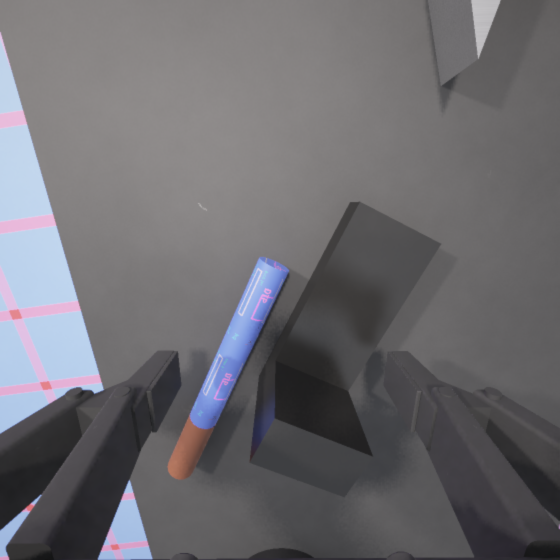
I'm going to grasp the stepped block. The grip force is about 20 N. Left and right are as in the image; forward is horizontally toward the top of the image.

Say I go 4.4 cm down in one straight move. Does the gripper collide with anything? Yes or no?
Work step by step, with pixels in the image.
Path of the gripper's tip: (282, 368) to (281, 325)
Height above the table: 3.5 cm to -0.9 cm
After 1.9 cm, a finger hits the stepped block at (375, 332).
Answer: Yes
